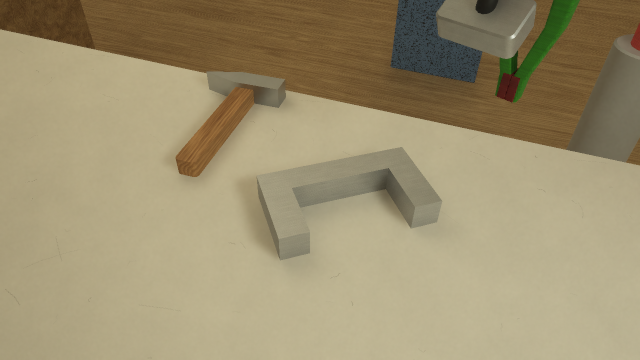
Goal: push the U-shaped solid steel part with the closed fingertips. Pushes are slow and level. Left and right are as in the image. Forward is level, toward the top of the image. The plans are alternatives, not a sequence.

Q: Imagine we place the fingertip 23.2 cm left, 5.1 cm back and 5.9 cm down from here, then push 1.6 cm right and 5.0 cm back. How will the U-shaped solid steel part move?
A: It slides, and turns counterclockwise by about 20° (seen from above).

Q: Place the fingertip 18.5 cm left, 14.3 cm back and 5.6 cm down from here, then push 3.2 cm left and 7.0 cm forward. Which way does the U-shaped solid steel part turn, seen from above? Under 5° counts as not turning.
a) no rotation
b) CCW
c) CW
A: c

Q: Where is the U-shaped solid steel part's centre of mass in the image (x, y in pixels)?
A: (342, 191)

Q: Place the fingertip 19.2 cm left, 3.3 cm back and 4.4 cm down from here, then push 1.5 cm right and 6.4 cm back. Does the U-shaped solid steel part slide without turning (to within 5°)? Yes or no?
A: No

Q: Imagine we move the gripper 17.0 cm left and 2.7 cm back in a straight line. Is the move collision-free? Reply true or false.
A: true

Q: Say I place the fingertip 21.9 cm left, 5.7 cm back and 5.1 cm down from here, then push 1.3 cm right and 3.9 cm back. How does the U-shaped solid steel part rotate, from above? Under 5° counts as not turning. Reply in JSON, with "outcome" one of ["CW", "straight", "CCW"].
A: {"outcome": "CCW"}

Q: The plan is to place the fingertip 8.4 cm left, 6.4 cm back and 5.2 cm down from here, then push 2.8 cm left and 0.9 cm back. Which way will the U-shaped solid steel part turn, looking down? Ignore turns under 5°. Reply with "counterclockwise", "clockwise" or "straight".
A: straight

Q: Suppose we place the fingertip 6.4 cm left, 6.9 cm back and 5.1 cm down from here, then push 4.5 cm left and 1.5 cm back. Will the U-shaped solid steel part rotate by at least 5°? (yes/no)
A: no

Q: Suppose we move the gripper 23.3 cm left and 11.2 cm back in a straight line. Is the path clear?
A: Yes.

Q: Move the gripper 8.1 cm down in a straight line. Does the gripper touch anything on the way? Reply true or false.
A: true

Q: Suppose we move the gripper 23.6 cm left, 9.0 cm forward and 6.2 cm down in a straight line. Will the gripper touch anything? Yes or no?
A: Yes

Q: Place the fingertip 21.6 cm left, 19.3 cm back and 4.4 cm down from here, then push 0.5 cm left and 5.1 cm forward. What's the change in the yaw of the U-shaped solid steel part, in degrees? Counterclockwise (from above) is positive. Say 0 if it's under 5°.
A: -15

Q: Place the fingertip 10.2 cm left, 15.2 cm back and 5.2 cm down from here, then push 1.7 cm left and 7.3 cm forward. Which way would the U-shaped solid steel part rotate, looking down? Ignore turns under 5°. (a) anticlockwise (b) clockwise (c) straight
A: a

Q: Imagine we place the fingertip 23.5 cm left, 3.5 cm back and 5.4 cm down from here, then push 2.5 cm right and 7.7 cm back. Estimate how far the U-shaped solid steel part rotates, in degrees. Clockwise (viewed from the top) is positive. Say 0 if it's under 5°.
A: -26
